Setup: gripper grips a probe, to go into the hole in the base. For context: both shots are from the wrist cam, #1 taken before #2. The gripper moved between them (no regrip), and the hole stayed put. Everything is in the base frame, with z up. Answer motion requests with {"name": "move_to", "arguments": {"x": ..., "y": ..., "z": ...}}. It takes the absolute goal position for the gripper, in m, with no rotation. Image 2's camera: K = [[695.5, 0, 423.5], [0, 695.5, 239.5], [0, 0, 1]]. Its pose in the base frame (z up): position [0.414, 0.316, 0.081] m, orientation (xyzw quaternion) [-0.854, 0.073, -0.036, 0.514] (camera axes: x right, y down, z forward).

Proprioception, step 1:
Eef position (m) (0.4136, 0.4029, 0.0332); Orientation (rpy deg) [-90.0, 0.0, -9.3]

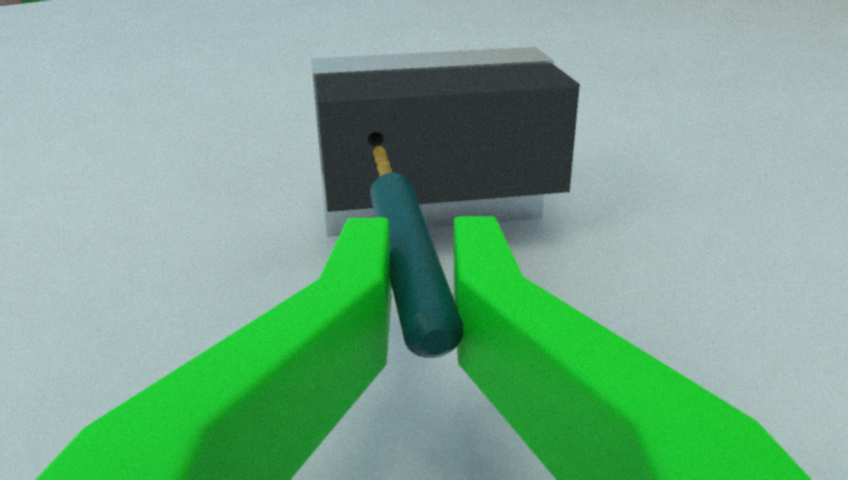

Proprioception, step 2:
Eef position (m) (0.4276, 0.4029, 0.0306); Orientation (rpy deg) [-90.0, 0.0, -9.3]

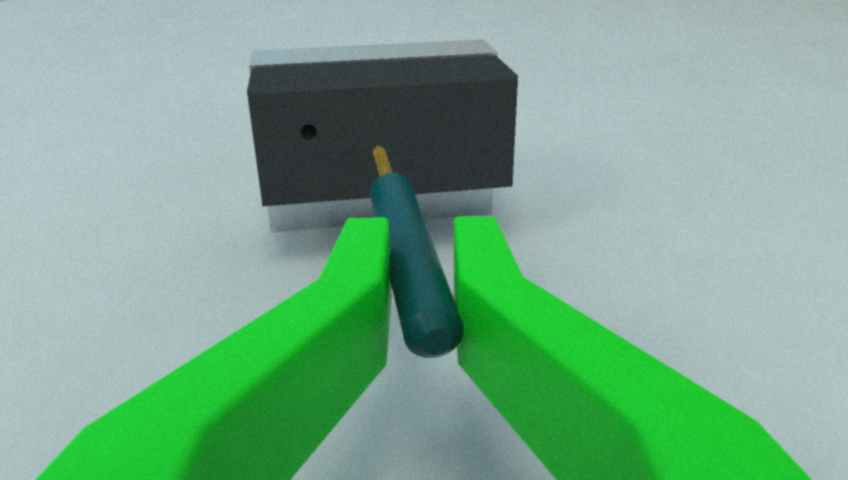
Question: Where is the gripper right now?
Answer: (0.4276, 0.4029, 0.0306)

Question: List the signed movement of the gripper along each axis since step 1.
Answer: (0.0140, 0.0000, -0.0026)

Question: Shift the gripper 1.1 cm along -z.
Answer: {"name": "move_to", "arguments": {"x": 0.4276, "y": 0.4029, "z": 0.0196}}
